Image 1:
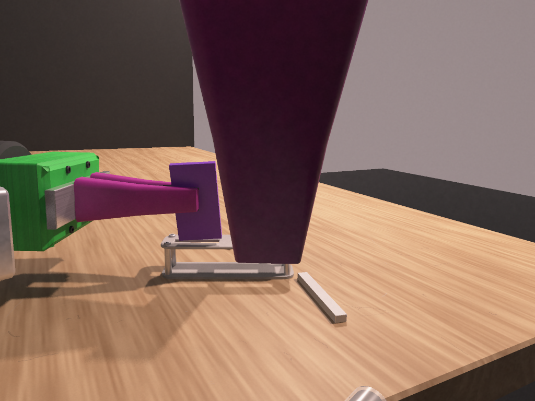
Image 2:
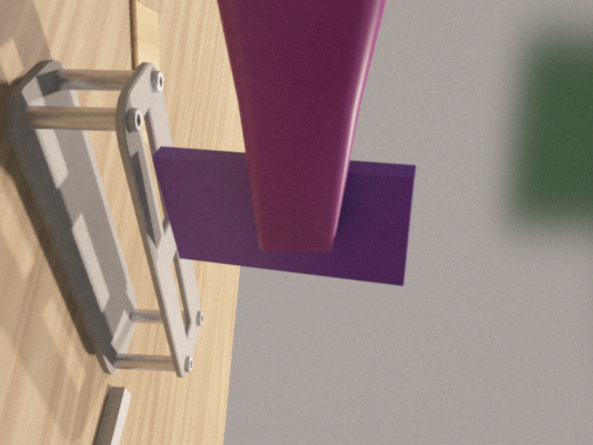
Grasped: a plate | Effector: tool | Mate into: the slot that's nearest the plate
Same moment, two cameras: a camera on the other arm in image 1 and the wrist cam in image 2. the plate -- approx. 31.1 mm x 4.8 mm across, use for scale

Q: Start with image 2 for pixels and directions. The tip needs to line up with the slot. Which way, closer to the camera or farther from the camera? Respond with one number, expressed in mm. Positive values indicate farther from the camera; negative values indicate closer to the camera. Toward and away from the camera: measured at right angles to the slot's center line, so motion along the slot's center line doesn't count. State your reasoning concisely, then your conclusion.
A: Image 2: tip at [170, 205], slot at [157, 175]
Image 1: tip at [200, 238], slot at [196, 240]
Let g be the gap along the axis, d the offset away from image 2's camera, and s the offset downward in image 2
s ≈ 7.4 mm
In image 2 it looks 3.0 mm out along the axis: 0.96 g + 0.3 d - 0.01 s = 3.0
In image 1 it looks 2.9 mm across the axis (right is positive): 0.7 d + 0.72 s = 2.9
Solving: g = 4.3 mm, d = -3.5 mm
=> 3.5
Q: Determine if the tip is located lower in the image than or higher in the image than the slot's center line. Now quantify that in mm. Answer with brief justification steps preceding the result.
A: Tip at [170, 205], slot at [157, 175]
Gap along the axis ≈ 4.3 mm
Pushed straight in, it lands at [152, 205]
Its miss has a component of 29.9 px down in the image
Scale that way ≈ 4.03 px/mm
Offset = 29.9 / 4.03 = 7.4 mm
=> Lower, 7.4 mm
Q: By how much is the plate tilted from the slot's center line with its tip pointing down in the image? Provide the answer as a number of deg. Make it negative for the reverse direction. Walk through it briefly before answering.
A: Tip at [170, 205]
50 mm back along its center line: [374, 226]
If it were straight, that would be at [374, 212]
The difference has a component of 12.1 px down in the image
At about 4.28 px/mm, that's 12.1 / 4.28 = 2.8 mm
Its back end leans asin(2.8 / 50) = 3° that way, so its tip points up in the image
=> -3
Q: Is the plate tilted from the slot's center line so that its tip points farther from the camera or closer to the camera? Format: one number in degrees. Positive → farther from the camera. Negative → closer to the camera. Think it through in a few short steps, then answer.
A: If it were straight, the plate would be seen about 74° from end-on
It's seen about 64° from end-on
Its back end leans 74 - 64 = 10° closer to the camera, so its tip points farther from the camera
=> 10
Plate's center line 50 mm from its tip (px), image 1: [193, 173]
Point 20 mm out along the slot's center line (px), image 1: [196, 215]
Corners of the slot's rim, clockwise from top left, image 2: [149, 108], [171, 218], [164, 234], [141, 123]
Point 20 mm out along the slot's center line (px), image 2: [236, 178]
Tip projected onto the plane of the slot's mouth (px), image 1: [200, 243]
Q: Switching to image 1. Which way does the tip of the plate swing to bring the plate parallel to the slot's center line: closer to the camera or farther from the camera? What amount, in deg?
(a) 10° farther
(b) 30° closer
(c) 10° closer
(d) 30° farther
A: c
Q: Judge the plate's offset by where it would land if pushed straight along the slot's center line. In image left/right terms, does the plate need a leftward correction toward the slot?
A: Yes
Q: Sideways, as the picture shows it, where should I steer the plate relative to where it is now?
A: Further left
